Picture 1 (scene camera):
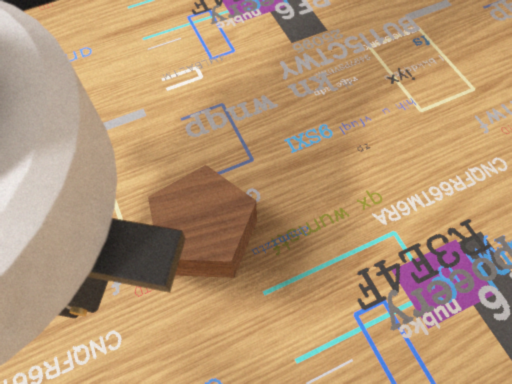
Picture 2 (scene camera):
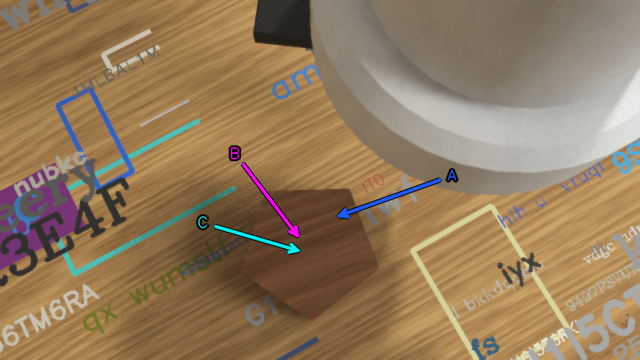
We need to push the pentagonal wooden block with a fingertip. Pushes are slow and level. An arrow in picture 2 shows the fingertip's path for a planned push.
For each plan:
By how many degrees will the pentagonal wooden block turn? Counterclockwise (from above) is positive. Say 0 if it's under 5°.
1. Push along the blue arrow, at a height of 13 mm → 20
